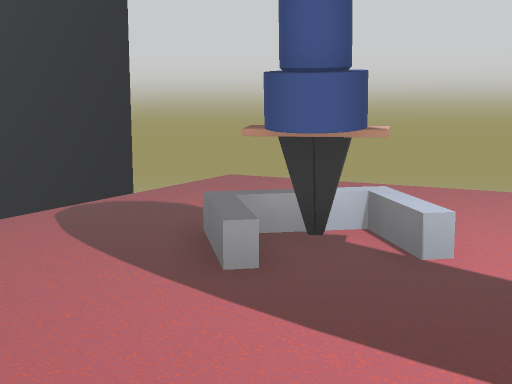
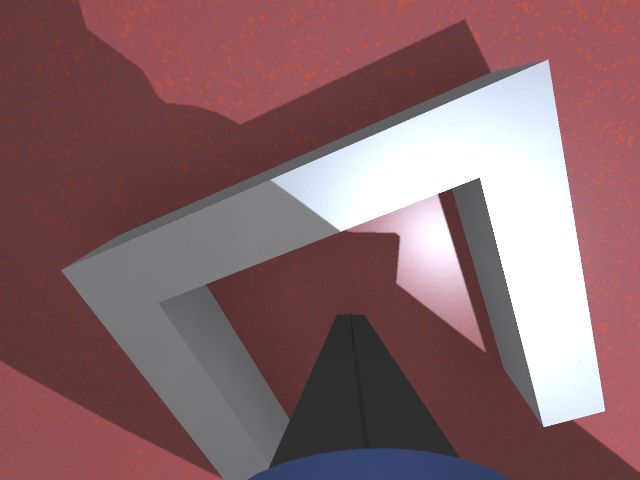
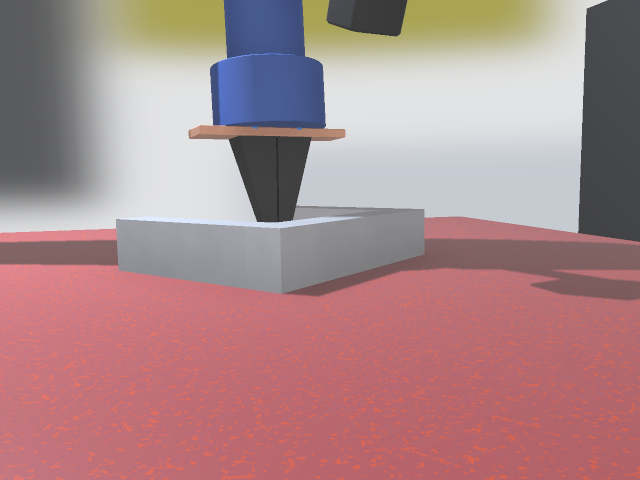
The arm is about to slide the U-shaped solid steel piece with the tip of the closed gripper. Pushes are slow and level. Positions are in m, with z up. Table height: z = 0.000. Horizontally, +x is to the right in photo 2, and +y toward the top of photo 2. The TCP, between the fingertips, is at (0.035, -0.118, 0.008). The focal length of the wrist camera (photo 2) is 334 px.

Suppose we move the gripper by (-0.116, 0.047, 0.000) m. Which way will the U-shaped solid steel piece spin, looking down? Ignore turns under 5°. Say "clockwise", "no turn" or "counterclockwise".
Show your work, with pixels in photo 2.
The push goes from (350, 319) to (75, 222).
In photo 2, it goes mostly left.
The center of mass is at (335, 287). Projected to the push's height, it's at (334, 277).
The push's line passes below the center of mass.
Pushing left, below the center of mass, turns it clockwise.
Answer: clockwise
